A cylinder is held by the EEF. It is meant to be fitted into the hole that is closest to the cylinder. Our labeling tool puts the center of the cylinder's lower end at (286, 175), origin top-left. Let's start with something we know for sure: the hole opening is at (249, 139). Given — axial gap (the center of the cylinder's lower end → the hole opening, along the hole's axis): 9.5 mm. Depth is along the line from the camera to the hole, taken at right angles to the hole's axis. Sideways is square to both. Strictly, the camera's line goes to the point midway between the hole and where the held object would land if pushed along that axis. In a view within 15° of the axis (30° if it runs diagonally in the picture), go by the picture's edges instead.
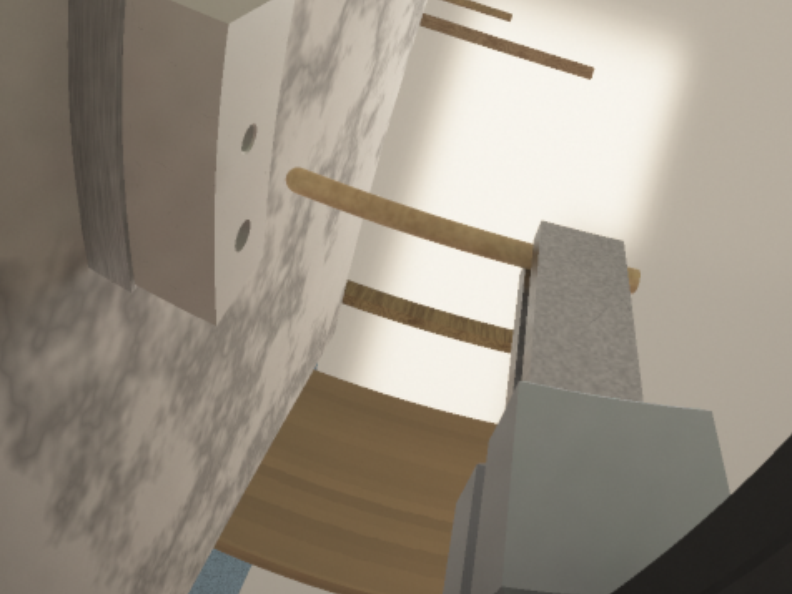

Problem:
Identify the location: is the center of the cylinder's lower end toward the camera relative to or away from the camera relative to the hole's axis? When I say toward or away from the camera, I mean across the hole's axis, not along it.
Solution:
Away

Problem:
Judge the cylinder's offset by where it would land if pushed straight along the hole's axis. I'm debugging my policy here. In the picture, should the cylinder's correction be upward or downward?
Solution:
Upward

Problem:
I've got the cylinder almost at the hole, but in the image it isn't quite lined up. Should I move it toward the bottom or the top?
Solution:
top
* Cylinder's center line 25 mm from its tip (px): (403, 218)
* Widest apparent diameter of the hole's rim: 28 px
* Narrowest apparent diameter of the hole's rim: 10 px
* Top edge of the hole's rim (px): (254, 125)
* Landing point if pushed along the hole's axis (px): (245, 158)
